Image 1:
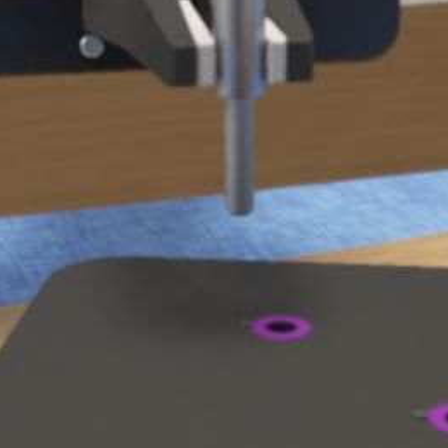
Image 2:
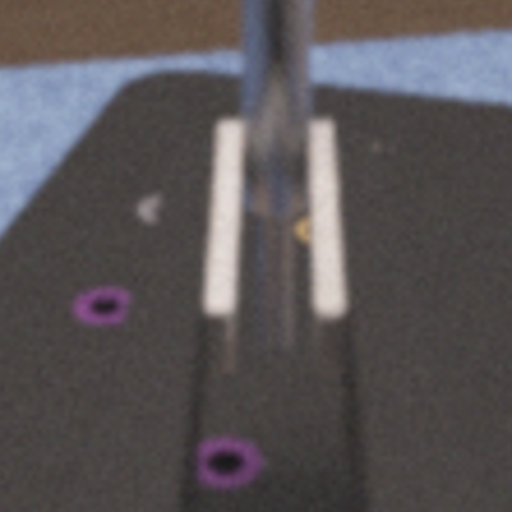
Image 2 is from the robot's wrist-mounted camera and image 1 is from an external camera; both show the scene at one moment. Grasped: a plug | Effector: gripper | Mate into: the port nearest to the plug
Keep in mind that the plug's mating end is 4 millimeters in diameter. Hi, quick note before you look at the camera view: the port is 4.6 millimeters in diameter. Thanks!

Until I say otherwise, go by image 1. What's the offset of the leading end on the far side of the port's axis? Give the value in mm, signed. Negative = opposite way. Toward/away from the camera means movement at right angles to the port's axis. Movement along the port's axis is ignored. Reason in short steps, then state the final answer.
Image 1: leading end at [240, 213], port at [281, 327]
Image 2: leading end at [273, 347], port at [225, 462]
Let g be the gap along the axis, d the offset away from image 1's camera, and s the offset to the right in image 1
s ≈ -5.8 mm
In image 1 it looks 16.2 mm out along the axis: 0.93 g + 0.37 d + 0.01 s = 16.2
In image 2 it looks 11.9 mm out along the axis: 0.8 g - 0.59 d + 0.11 s = 11.9
Solving: g = 16.8 mm, d = 1.6 mm
=> +1.6
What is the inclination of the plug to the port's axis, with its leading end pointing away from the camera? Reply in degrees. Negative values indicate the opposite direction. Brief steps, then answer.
Leading end at [240, 213]
30 mm back along its center line: [238, 6]
If it were straight, that would be at [238, 5]
The difference has a component of 1.1 px toward the camera
At about 1.18 px/mm, that's 1.1 / 1.18 = 0.9 mm
Its back end leans asin(0.9 / 30) = 2° that way, so its leading end points away from the camera
=> +2
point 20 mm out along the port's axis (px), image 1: [281, 195]
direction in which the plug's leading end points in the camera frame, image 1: [0.04, 0.96, 0.29]
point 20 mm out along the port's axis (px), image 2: [224, 310]
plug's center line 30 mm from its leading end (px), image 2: [276, 97]
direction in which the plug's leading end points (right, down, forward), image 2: [-0.01, 0.97, 0.25]
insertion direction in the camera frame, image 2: [0.00, 0.96, 0.28]
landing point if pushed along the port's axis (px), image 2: [272, 476]
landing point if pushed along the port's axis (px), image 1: [241, 323]
